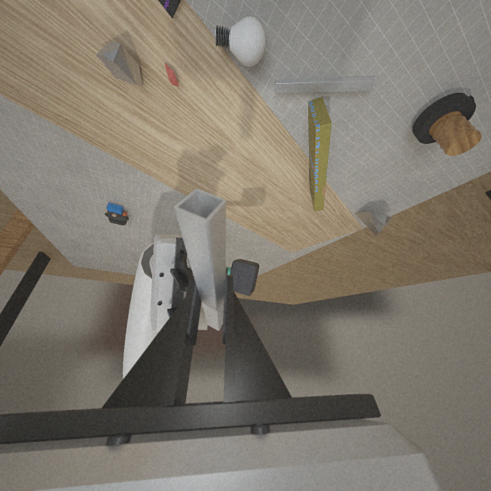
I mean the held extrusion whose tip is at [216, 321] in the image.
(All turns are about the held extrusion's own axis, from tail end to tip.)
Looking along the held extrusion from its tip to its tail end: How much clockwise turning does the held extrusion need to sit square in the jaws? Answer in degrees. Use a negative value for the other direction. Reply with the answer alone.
27
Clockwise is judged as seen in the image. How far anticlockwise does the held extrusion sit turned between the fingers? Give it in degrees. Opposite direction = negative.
-27
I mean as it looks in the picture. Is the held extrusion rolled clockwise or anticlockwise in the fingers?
clockwise
